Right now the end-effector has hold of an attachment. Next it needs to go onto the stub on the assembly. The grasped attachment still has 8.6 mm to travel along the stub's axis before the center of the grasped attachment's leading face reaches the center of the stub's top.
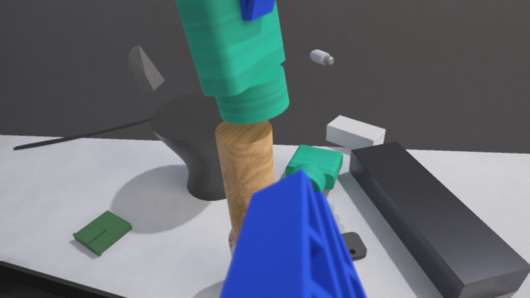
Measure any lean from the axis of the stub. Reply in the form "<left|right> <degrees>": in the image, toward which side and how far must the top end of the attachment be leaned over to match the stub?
right 7
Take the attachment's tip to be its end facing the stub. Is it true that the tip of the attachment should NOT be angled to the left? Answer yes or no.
no
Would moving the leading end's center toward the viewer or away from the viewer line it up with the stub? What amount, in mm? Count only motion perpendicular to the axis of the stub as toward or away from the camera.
0.3 mm toward
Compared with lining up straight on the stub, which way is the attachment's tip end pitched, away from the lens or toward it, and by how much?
Toward the lens, 4°
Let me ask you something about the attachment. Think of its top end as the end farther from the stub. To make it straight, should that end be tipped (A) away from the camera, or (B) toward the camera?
B
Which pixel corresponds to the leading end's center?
[254, 108]
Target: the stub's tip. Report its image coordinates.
[243, 129]
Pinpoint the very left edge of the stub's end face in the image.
[215, 132]
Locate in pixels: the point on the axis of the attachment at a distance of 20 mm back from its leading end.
[243, 58]
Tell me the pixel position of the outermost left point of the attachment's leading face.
[221, 115]
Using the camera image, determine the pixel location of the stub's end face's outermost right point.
[271, 126]
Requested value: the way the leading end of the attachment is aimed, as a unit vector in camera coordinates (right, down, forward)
[0.19, 0.85, 0.50]
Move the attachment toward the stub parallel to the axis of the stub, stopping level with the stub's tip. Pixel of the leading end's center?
[256, 127]
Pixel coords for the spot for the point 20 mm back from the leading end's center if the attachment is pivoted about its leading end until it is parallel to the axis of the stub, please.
[250, 58]
